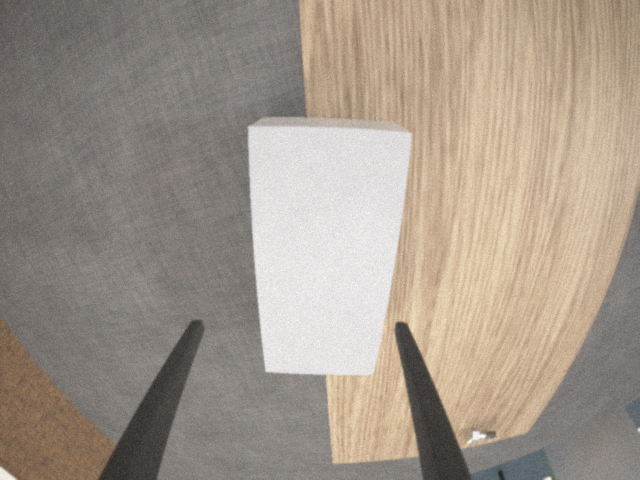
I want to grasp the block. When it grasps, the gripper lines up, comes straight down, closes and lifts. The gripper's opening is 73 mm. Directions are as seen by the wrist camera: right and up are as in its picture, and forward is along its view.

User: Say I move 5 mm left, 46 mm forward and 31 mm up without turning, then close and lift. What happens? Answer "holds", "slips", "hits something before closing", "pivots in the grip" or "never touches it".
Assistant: hits something before closing

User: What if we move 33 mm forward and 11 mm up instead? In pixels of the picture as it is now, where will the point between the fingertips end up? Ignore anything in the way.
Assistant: [301, 287]

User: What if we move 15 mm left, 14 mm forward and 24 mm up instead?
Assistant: [263, 260]
